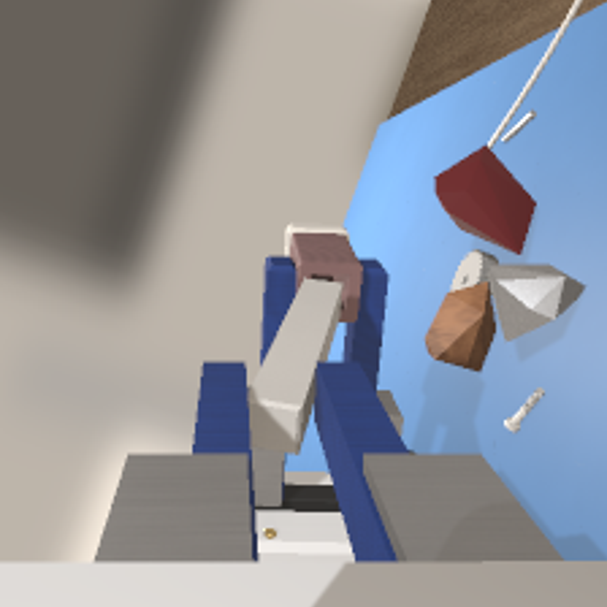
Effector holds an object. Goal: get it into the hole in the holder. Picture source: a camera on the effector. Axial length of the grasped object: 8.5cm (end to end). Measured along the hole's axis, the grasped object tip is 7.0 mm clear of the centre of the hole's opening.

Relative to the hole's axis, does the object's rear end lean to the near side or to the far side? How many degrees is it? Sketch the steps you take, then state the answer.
Leading end at [322, 297]
50 mm back along its center line: [297, 361]
If it were straight, that would be at [343, 364]
The difference has a component of 13.8 px to the near side
At about 3.12 px/mm, that's 13.8 / 3.12 = 4.4 mm
Its rear end leans asin(4.4 / 50) = 5° that way, so its leading end points to the far side
So: 5° to the near side
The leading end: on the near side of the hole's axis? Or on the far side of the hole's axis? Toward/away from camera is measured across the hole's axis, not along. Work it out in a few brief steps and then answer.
Leading end at [322, 297], hole at [328, 293]
Gap along the axis ≈ 7.0 mm
Pushed straight in, it lands at [319, 290]
Its miss has a component of 5.5 px to the near side
Scale that way ≈ 2.53 px/mm
Offset = 5.5 / 2.53 = 2.2 mm
So: near side
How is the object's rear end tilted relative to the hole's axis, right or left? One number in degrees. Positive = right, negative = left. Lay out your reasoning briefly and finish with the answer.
Leading end at [322, 297]
50 mm back along its center line: [297, 361]
If it were straight, that would be at [343, 364]
The difference has a component of 42.8 px left
At about 3.51 px/mm, that's 42.8 / 3.51 = 12.2 mm
Its rear end leans asin(12.2 / 50) = 14° that way, so its leading end points right
So: -14
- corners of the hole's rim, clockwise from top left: [311, 274], [349, 275], [346, 311], [308, 310]
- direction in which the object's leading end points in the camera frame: [0.26, -0.33, 0.91]
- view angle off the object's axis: 23°
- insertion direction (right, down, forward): [0.00, -0.34, 0.94]
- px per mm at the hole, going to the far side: 2.5
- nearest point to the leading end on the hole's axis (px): [331, 300]
